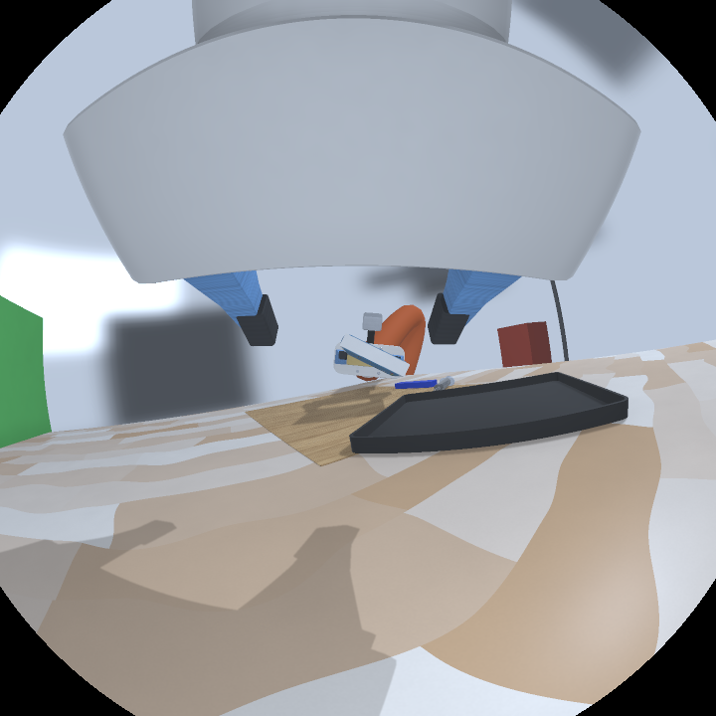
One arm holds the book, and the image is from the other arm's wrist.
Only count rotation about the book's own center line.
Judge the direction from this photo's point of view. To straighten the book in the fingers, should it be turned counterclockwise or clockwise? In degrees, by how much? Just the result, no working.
21° counterclockwise

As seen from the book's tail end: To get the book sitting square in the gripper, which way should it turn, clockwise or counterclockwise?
Clockwise

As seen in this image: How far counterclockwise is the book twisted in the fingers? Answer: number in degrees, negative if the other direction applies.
-21
